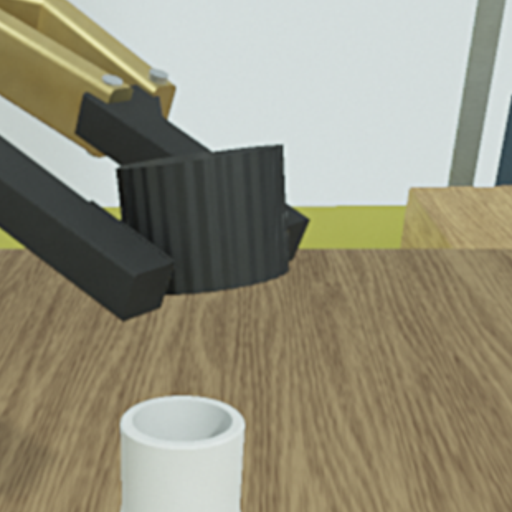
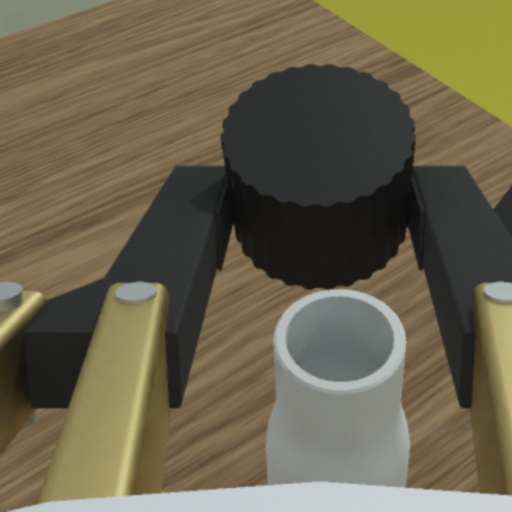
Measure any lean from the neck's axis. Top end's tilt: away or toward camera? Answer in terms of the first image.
away
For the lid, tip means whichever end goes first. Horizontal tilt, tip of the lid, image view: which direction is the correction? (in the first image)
Left
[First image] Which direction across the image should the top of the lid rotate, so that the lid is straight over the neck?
Right
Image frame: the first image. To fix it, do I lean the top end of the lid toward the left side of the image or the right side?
Right side
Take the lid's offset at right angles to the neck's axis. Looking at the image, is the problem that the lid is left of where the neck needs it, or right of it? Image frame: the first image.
It's right of it.
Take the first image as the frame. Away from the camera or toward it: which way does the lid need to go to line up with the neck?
toward
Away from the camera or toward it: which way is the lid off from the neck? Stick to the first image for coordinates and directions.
away
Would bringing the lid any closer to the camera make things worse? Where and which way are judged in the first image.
No
